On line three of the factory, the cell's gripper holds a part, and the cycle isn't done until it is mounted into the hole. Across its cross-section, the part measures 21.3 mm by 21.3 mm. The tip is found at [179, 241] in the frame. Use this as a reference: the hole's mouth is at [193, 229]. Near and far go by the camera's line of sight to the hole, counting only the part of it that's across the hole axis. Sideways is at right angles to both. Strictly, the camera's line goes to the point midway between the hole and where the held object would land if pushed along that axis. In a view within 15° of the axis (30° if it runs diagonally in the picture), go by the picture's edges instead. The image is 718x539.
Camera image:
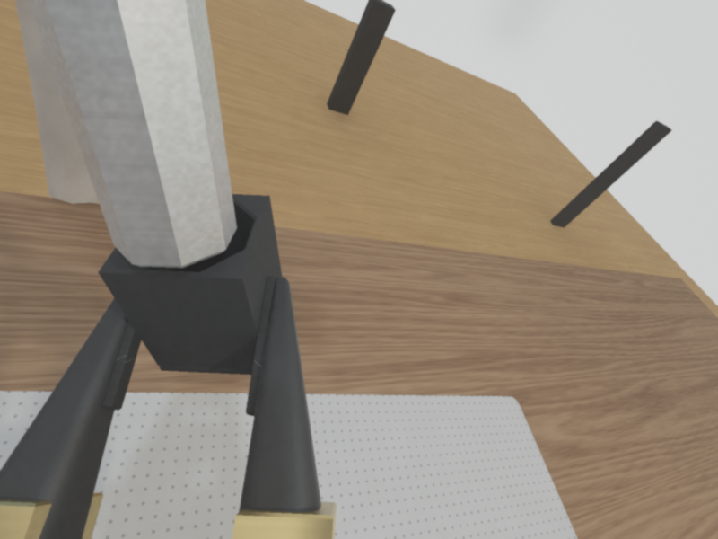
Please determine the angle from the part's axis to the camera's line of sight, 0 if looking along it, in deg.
61.7 degrees
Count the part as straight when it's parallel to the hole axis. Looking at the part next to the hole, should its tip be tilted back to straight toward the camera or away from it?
Its tip should be tilted back away from the camera.
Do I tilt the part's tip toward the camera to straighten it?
No.
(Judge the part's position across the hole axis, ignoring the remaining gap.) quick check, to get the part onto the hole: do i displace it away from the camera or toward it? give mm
away from the camera, 5.4 mm
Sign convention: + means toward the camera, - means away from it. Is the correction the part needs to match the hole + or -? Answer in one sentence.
The correction is -.
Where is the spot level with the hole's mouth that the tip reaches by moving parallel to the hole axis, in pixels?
[182, 248]
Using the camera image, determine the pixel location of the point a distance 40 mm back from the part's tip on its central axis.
[124, 6]
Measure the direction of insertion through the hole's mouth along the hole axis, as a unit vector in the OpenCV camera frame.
[-0.04, 0.70, 0.71]
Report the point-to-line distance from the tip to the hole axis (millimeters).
6.4 mm
